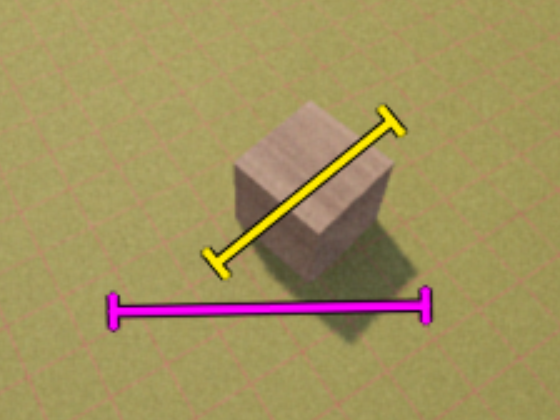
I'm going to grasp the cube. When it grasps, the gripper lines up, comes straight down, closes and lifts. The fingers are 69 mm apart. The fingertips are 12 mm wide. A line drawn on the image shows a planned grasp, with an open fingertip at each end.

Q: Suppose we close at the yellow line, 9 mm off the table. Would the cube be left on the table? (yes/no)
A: no
